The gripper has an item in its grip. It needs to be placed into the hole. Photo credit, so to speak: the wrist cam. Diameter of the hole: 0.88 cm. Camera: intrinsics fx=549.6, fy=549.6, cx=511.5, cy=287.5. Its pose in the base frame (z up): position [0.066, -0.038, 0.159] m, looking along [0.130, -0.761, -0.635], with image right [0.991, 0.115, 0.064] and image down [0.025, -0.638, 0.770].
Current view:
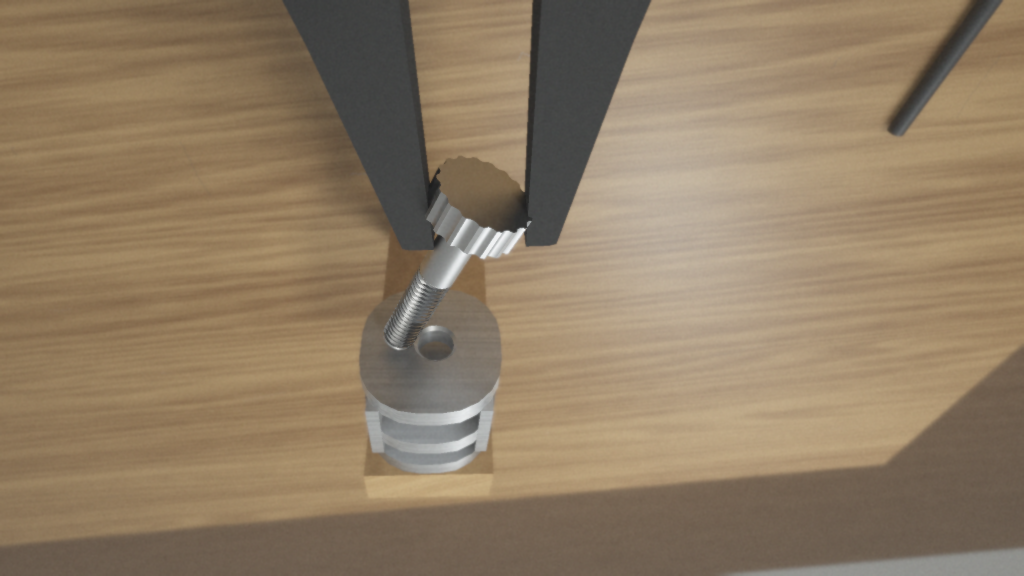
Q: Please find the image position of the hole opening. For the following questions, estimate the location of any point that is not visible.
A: (435, 343)
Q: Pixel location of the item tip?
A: (398, 336)
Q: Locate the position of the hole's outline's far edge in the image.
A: (435, 328)
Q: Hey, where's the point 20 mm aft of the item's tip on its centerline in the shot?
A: (429, 286)
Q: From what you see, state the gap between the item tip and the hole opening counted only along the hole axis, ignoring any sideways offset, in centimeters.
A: 0.29 cm
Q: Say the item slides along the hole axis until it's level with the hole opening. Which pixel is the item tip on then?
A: (398, 343)
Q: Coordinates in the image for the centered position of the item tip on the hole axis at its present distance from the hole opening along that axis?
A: (435, 336)
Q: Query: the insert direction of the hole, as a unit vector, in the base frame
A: [0.00, -1.00, 0.00]
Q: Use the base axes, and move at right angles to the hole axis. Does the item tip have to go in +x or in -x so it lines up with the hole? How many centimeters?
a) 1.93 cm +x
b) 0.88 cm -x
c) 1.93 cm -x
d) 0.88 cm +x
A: d
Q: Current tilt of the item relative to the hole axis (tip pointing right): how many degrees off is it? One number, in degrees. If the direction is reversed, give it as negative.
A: -21
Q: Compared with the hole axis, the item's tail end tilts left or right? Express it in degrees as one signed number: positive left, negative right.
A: -21
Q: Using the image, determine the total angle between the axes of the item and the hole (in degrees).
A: 21°
